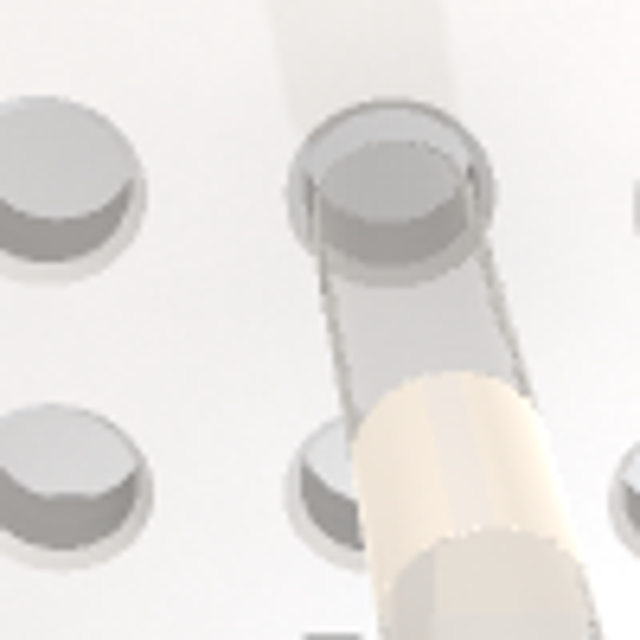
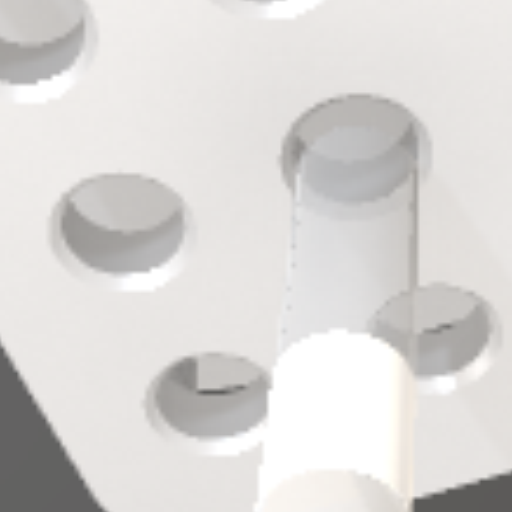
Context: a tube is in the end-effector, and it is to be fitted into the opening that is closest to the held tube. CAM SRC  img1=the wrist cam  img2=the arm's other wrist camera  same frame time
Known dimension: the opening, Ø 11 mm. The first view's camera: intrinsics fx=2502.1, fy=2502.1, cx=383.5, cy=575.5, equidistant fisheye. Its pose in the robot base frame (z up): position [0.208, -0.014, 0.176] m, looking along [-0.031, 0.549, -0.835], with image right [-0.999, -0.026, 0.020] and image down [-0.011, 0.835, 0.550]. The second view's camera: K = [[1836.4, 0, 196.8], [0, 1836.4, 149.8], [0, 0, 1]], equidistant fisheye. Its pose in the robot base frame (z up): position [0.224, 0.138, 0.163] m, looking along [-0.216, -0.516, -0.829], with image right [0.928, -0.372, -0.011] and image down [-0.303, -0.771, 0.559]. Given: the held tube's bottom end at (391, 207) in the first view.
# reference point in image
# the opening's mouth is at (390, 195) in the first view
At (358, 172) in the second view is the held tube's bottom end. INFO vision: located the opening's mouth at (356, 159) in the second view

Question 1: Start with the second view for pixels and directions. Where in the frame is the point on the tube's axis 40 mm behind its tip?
(335, 501)

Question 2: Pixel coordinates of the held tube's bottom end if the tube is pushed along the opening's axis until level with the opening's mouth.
(356, 159)

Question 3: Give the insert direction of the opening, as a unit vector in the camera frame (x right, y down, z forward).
[0.01, -0.56, 0.83]

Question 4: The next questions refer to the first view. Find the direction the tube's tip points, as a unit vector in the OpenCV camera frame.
[-0.11, -0.59, 0.80]

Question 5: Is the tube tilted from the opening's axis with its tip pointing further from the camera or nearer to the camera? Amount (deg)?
Nearer, 3°

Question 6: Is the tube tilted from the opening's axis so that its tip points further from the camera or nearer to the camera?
Nearer

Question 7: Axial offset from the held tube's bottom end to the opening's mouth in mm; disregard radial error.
1.9 mm

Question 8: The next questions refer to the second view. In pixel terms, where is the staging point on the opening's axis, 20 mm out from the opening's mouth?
(372, 305)

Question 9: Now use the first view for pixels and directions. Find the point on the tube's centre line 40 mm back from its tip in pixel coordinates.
(480, 590)

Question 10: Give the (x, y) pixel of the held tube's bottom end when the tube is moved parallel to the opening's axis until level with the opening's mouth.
(390, 194)

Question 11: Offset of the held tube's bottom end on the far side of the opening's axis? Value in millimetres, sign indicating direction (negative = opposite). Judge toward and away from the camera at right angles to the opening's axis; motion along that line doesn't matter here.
-0.1
